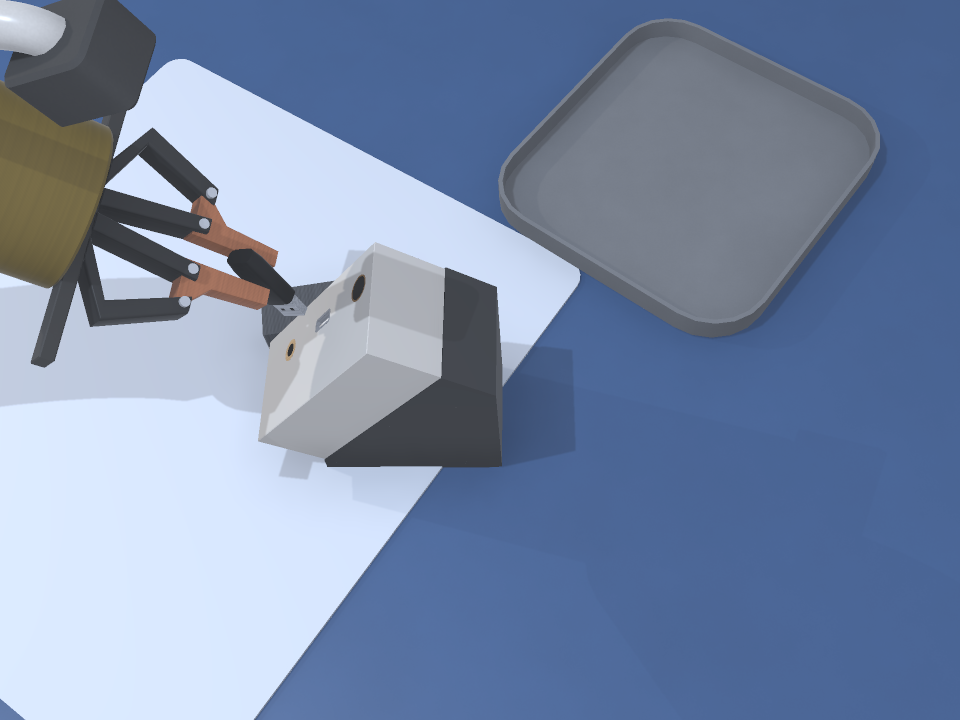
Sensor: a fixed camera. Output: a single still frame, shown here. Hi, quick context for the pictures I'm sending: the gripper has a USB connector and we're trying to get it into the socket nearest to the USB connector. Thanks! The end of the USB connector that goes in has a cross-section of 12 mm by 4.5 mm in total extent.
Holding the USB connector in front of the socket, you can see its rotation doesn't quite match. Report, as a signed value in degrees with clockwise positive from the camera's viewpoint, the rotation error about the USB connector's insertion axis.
+11.1 degrees
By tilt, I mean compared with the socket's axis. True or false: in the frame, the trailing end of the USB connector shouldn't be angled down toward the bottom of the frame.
False
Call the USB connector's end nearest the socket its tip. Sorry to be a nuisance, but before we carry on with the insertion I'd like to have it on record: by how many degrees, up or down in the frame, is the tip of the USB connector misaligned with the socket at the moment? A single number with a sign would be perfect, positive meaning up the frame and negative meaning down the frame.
-20.2°
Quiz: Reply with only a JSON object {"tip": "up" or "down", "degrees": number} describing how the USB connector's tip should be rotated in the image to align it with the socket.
{"tip": "up", "degrees": 20.2}
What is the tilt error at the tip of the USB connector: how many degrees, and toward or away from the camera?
23.9° away from the camera
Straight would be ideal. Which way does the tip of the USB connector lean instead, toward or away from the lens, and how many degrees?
Away from the lens, 23.9°
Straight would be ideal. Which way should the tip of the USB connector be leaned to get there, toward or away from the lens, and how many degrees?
Toward the lens, 23.9°
